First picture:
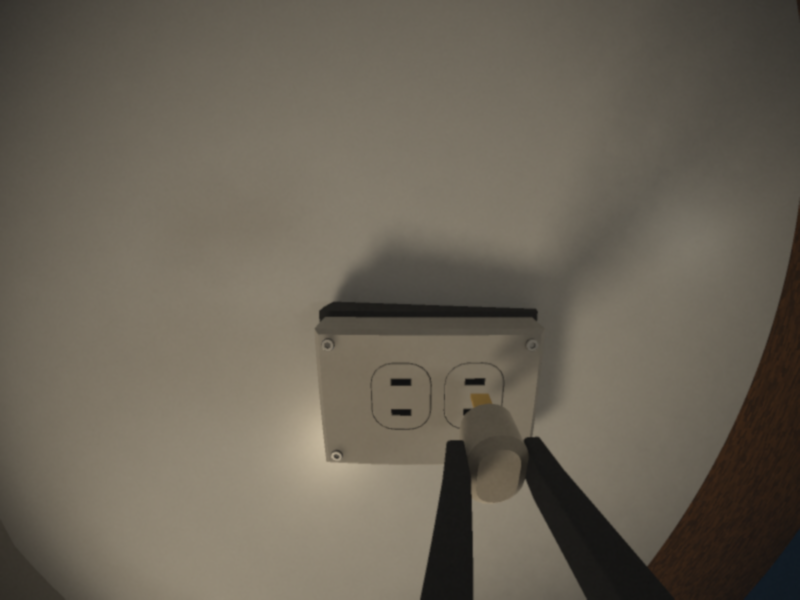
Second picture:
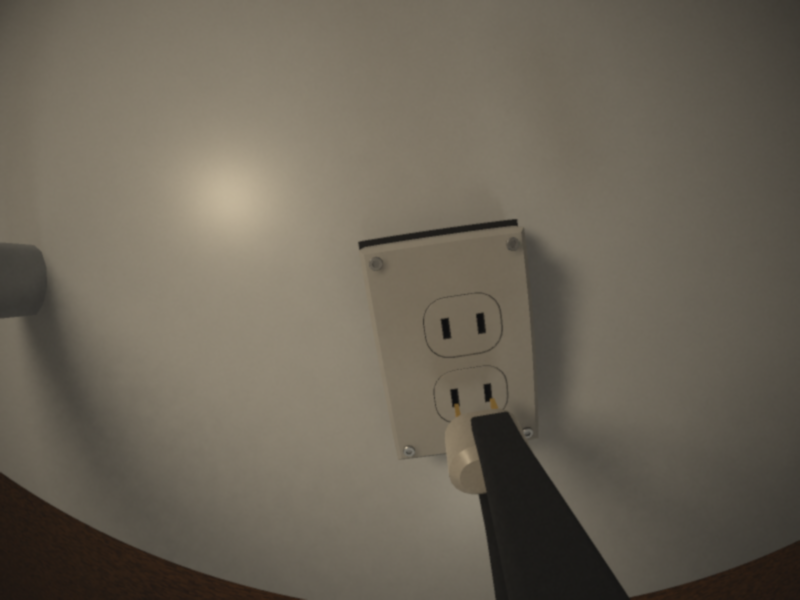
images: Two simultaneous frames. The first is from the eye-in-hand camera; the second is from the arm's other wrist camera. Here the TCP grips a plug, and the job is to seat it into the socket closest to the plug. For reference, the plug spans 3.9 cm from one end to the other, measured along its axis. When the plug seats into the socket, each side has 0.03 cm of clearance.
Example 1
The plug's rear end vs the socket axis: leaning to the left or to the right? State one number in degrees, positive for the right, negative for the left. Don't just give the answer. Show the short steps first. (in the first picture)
Leading end at [478, 411]
30 mm back along its center line: [492, 458]
If it were straight, that would be at [492, 458]
The difference has a component of 0.1 px to the left
At about 3.5 px/mm, that's 0.1 / 3.5 = 0.0 mm
Its rear end leans asin(0.0 / 30) = 0° that way
So: 0
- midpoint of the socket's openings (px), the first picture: [474, 397]
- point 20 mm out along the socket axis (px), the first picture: [482, 422]
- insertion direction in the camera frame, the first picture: [0.02, -0.20, 0.98]
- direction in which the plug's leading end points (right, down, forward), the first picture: [0.02, -0.21, 0.98]
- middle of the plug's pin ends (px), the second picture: [474, 408]
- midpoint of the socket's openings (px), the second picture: [471, 395]
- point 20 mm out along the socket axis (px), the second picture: [479, 420]
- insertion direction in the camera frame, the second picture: [0.02, -0.20, 0.98]
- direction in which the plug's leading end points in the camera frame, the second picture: [0.02, -0.21, 0.98]
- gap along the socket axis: 11.1 mm
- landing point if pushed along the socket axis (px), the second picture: [470, 395]
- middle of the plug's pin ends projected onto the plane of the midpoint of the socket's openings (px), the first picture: [473, 397]
